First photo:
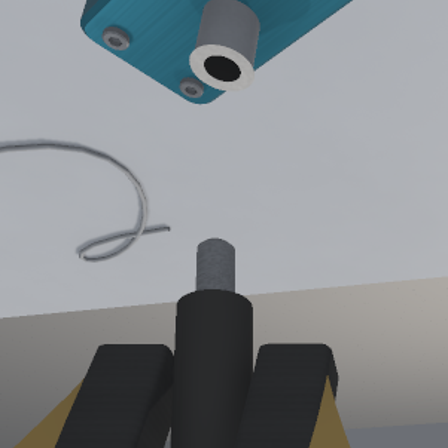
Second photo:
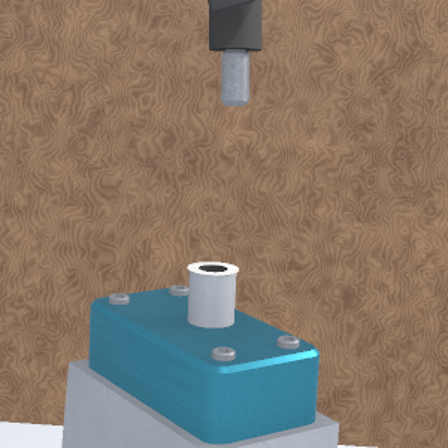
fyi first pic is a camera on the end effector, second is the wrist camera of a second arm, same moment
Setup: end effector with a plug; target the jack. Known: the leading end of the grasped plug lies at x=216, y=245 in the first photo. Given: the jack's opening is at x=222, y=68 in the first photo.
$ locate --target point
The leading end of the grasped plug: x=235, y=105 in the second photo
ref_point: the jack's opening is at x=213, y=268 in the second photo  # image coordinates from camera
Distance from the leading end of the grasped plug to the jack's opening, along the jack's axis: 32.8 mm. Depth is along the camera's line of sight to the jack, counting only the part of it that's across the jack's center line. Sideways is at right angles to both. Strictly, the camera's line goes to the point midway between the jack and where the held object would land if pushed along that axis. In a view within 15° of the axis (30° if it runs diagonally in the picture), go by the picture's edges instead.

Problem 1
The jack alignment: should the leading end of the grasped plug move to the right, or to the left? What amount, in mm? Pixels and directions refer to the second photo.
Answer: 3 mm left
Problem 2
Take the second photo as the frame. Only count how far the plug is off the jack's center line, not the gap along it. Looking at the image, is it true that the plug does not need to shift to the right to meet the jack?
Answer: Yes
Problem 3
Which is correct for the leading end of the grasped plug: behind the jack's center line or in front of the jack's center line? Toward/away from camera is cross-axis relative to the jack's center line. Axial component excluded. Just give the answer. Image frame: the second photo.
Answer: behind
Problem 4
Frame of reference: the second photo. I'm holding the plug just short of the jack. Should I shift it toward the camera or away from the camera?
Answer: I should shift it toward the camera.
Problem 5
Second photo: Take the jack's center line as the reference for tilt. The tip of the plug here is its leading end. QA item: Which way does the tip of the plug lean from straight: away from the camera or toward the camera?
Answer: The tip leans 9° toward the camera.
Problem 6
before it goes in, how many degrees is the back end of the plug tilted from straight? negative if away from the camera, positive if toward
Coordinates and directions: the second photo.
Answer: -9°
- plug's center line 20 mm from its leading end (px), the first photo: x=214, y=362
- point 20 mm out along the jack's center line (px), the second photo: x=217, y=171
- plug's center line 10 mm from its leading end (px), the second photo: x=235, y=55
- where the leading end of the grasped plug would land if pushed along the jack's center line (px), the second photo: x=227, y=265
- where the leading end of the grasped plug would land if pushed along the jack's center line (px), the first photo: x=244, y=81
